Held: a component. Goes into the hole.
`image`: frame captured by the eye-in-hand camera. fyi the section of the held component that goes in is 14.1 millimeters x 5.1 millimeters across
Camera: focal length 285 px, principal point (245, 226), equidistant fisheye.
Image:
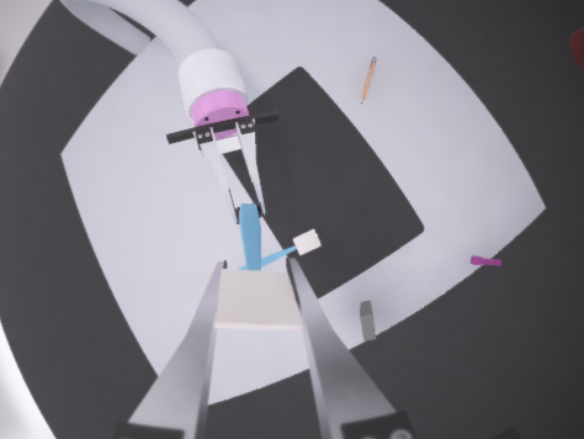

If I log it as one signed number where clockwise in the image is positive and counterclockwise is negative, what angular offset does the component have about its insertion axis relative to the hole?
18°
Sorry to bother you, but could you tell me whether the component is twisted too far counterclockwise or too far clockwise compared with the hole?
Clockwise
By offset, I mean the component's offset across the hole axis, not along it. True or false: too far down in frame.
False
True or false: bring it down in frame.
True
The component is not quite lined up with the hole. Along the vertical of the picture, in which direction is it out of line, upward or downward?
Upward
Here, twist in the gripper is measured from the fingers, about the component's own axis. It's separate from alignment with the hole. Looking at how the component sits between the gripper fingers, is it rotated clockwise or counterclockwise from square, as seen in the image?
Clockwise
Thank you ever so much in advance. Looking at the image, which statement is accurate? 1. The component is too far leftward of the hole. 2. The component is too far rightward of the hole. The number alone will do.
1
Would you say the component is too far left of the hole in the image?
Yes
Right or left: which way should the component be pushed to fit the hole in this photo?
It should be pushed to the right.
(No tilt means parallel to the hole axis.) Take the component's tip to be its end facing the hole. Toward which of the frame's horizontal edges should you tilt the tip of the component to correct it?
Toward the bottom edge
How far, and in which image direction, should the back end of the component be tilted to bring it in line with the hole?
4° to the right
